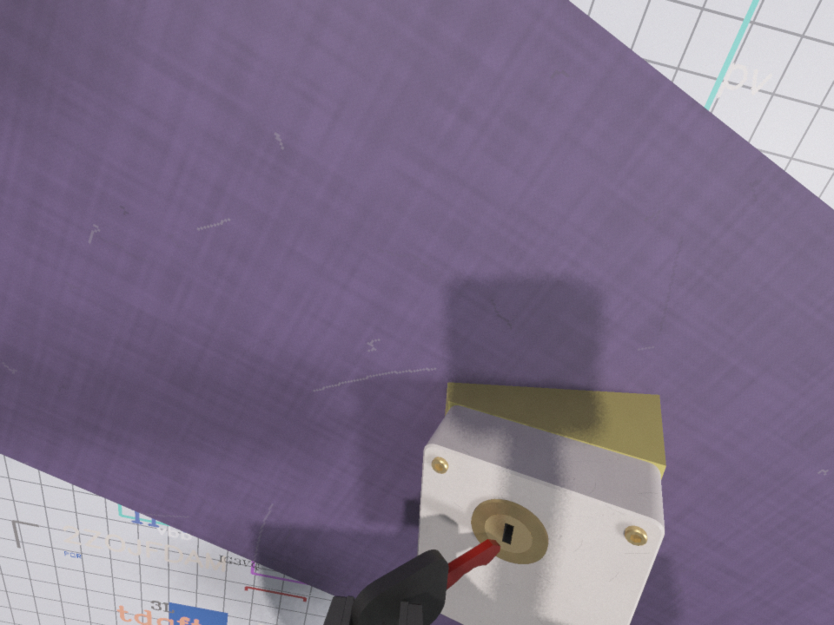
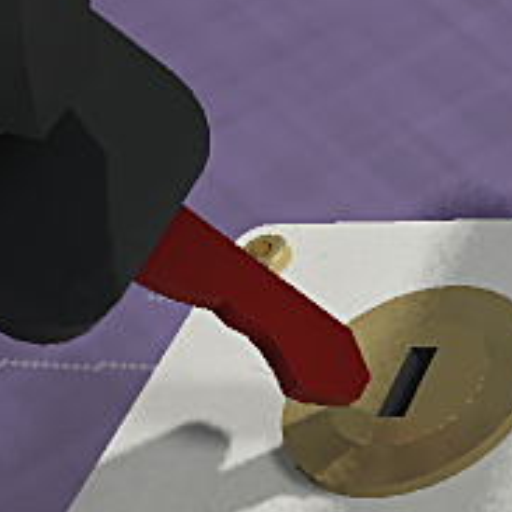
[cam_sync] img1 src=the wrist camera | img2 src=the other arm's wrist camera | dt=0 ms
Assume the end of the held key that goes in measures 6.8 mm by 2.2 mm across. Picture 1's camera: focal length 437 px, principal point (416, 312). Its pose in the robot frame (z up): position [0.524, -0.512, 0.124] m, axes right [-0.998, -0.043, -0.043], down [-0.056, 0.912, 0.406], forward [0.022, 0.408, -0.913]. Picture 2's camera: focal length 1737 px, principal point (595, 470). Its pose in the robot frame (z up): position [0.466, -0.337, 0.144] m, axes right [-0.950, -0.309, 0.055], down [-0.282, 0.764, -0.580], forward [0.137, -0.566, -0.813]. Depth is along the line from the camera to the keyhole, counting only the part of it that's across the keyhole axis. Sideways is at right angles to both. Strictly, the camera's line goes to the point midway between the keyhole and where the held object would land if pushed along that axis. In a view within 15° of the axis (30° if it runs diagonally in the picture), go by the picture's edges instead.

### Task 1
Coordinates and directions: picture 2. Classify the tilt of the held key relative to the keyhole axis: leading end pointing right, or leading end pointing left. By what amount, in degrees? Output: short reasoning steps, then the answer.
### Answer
Leading end at (358, 392)
20 mm back along its center line: (130, 226)
If it were straight, that would be at (235, 186)
The difference has a component of 115.8 px left
At about 14.91 px/mm, that's 115.8 / 14.91 = 7.8 mm
Its back end leans asin(7.8 / 20) = 23° that way, so its leading end points right
So: right, 23°

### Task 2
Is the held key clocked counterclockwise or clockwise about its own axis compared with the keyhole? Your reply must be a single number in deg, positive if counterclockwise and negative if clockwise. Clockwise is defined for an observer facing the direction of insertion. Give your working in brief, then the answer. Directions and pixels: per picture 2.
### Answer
Across its leading end, its midline runs from (353, 402) to (364, 382)
Matched to the keyhole, that would run from (353, 402) to (364, 382)
So it's rolled about 0°
So: 0

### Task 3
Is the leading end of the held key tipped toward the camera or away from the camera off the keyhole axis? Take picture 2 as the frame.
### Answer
toward

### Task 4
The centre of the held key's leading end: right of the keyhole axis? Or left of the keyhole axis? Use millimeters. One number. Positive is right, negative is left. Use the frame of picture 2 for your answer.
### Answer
-3.5

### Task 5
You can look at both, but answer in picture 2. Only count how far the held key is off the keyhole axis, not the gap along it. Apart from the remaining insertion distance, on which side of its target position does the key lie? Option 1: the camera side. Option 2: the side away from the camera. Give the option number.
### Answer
1
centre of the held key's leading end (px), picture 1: (497, 545)
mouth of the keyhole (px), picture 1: (507, 533)
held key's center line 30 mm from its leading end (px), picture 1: (401, 606)
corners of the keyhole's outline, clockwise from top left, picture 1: (505, 522), (514, 526), (510, 544), (501, 541)
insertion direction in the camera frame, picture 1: [0.42, -0.35, 0.84]
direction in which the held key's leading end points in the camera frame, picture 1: [0.84, -0.20, 0.51]
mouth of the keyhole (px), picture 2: (407, 382)
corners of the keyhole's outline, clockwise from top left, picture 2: (411, 347), (438, 347), (404, 417), (375, 416)
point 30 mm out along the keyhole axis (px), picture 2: (225, 58)
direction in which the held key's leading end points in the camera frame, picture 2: [0.74, 0.56, 0.37]
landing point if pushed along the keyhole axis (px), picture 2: (370, 412)
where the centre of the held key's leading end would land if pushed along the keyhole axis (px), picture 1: (499, 539)
